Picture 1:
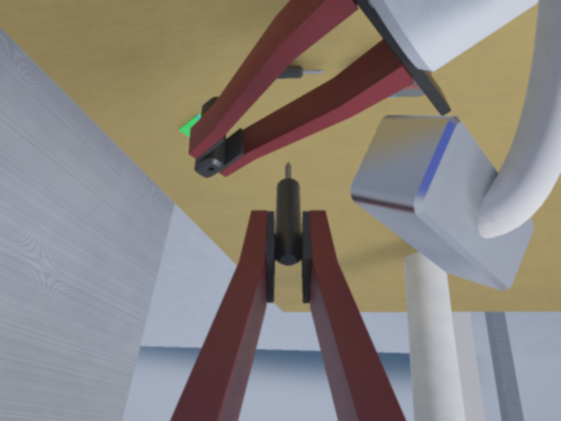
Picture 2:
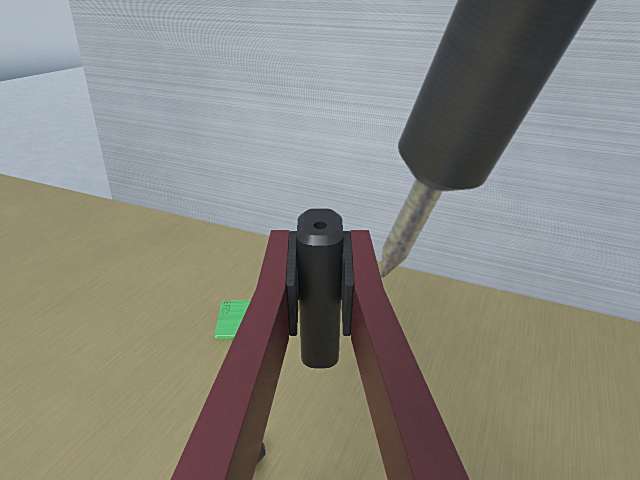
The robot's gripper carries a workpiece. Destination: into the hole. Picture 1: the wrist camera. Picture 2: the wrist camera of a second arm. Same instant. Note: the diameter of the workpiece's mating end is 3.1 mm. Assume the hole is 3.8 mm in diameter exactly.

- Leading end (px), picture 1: (288, 161)
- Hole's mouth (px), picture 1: (211, 169)
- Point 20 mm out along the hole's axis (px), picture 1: (208, 197)
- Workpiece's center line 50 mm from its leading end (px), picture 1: (288, 242)
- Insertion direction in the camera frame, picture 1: [-0.02, -0.83, 0.56]
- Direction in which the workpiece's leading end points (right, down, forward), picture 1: [0.02, -0.64, 0.76]
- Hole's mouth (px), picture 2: (320, 225)
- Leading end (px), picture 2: (382, 276)
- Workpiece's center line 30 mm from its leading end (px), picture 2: (499, 47)
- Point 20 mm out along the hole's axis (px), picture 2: (320, 160)
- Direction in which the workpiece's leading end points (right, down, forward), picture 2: [-0.23, 0.68, 0.70]
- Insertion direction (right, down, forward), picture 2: [0.00, 0.81, 0.59]
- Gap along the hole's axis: 36.1 mm
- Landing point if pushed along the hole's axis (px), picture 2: (366, 437)
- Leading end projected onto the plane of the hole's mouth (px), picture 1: (286, 104)

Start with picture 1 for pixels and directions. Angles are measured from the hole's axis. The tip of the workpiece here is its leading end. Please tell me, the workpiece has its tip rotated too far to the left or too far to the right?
Too far to the right.

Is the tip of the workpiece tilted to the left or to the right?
The tip is tilted to the right.

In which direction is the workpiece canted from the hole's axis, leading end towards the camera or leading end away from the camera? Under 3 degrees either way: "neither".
Away

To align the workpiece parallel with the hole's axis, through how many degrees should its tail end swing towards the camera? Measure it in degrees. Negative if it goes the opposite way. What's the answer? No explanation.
-16

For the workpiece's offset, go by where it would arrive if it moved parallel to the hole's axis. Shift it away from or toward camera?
Away

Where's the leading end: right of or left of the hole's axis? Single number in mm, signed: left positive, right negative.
-38.0

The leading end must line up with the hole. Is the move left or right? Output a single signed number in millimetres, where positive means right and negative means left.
-38.0
